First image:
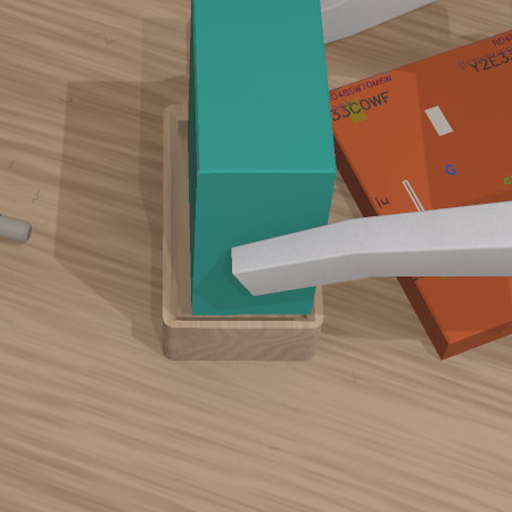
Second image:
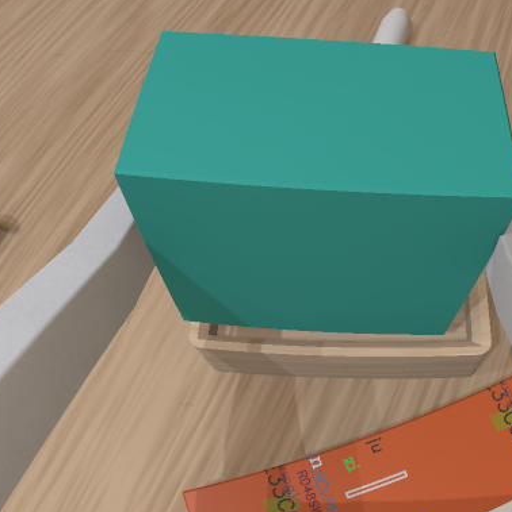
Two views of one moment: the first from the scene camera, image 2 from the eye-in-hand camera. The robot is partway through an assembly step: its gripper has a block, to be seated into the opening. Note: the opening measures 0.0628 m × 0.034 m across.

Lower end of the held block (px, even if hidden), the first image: [246, 221]
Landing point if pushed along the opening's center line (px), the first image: [245, 229]
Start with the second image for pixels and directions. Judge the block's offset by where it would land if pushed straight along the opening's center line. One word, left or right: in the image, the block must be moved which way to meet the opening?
right
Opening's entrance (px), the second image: [340, 274]
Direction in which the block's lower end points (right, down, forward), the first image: [0.00, 0.54, 0.84]
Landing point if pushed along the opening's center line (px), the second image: [317, 278]
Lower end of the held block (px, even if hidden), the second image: [316, 272]
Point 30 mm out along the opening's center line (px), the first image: [246, 150]
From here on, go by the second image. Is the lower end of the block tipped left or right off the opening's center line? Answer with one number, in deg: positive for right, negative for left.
-5
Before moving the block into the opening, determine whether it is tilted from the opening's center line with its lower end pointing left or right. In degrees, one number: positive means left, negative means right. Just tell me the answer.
5
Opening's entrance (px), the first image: [240, 211]
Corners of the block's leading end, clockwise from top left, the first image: [189, 137], [295, 137], [308, 313], [193, 314]
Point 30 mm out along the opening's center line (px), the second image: [334, 212]
